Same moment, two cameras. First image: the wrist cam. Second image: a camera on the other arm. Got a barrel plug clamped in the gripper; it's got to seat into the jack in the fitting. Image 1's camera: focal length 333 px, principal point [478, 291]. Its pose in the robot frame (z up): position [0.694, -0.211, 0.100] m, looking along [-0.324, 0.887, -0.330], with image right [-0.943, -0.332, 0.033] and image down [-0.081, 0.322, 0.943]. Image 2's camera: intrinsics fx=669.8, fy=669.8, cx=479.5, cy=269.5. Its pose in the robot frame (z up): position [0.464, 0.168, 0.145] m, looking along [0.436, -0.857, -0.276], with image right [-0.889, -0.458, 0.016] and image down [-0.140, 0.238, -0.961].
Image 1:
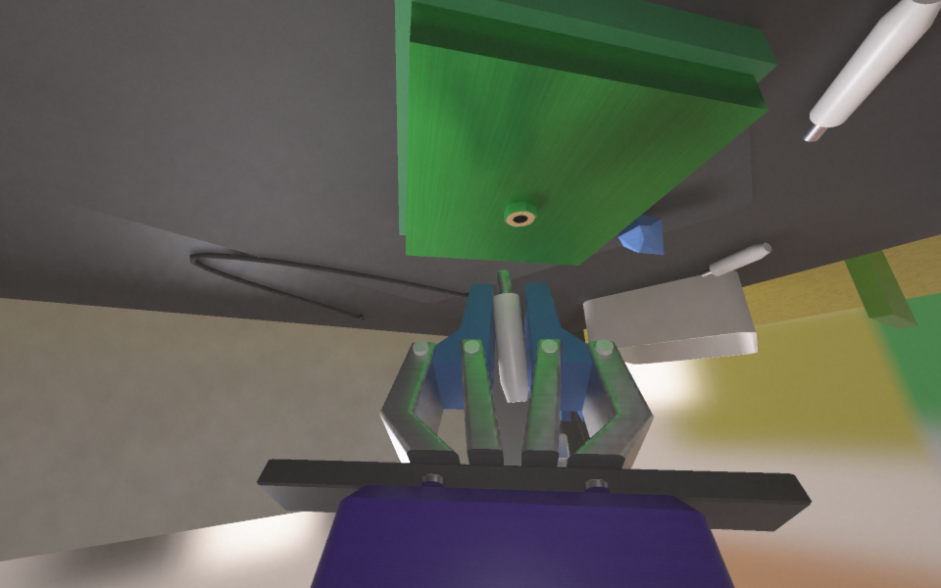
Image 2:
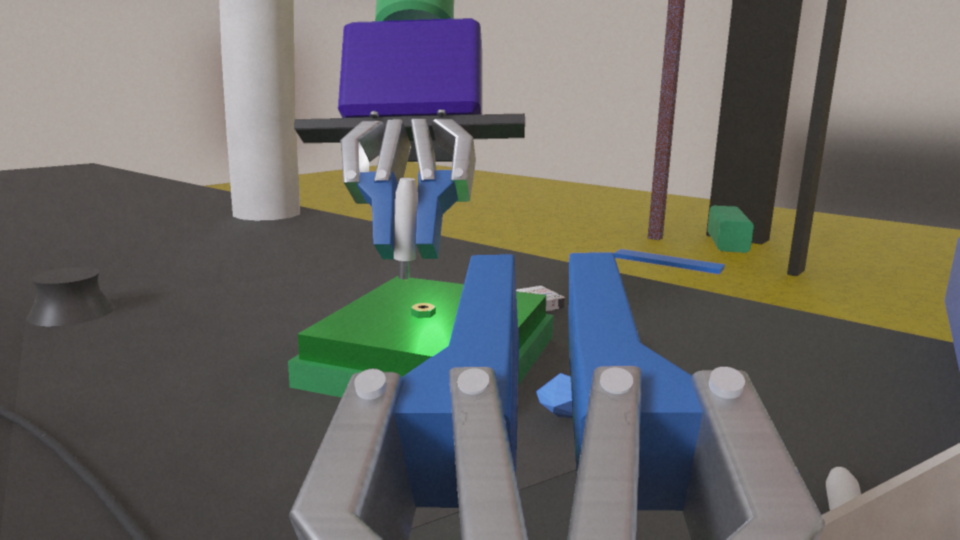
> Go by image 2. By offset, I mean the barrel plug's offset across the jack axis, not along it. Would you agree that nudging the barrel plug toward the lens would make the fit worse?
Yes
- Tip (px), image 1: [502, 271]
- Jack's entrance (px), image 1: [520, 219]
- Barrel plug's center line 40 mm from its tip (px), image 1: [514, 373]
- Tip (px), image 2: [403, 279]
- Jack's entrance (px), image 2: [423, 307]
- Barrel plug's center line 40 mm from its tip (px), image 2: [406, 199]
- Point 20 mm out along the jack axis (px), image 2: [423, 269]
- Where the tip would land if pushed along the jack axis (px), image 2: [404, 313]
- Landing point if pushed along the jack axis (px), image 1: [500, 233]
